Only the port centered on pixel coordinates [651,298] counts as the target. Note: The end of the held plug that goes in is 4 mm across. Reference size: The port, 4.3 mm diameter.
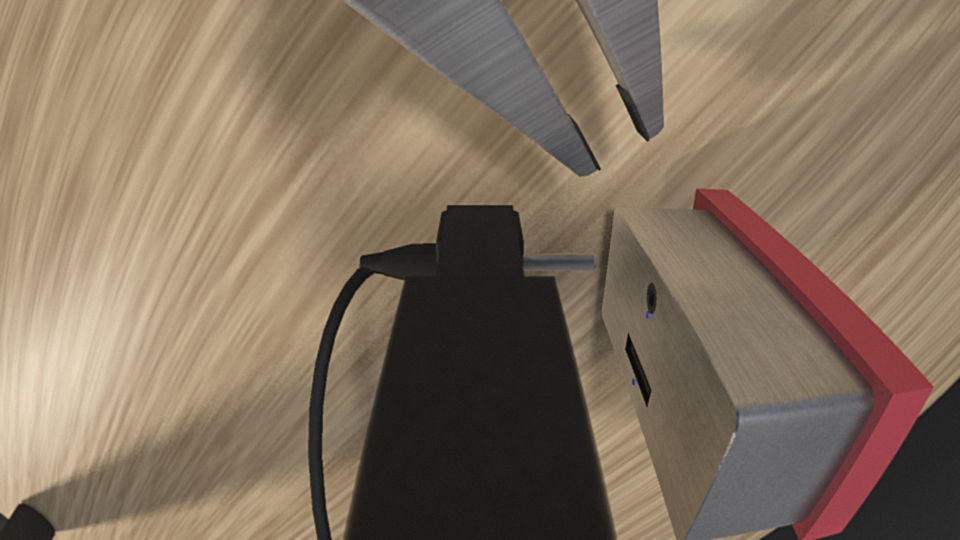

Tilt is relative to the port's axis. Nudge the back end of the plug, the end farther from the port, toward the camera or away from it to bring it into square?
Toward the camera
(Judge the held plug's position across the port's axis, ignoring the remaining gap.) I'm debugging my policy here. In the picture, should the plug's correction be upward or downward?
Downward
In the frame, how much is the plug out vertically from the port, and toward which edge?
9 mm, toward the top edge
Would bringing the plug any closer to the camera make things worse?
Yes
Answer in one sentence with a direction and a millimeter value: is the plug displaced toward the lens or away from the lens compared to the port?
It is displaced 8 mm toward the lens.
